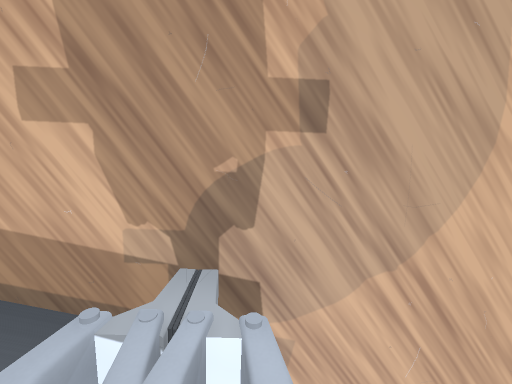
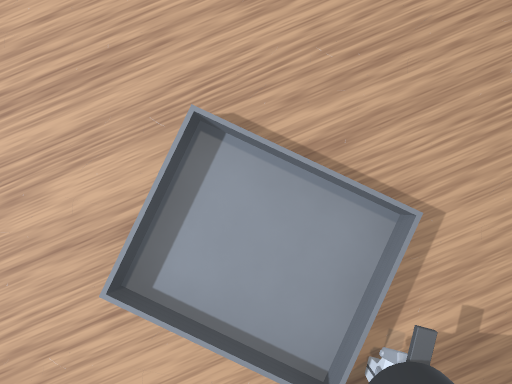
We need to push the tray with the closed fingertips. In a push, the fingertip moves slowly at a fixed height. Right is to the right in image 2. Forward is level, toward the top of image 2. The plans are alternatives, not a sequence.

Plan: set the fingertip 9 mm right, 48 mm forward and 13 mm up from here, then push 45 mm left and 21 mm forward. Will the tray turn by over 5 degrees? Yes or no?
No

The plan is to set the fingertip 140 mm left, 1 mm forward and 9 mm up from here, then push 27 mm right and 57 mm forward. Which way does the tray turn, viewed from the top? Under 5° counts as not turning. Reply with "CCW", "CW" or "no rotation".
no rotation

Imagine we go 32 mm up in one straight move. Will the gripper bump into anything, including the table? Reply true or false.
false

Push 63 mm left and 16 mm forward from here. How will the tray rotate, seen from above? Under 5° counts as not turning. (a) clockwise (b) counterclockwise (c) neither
a

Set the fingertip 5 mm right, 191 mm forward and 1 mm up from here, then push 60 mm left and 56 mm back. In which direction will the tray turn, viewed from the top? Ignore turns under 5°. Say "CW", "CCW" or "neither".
neither
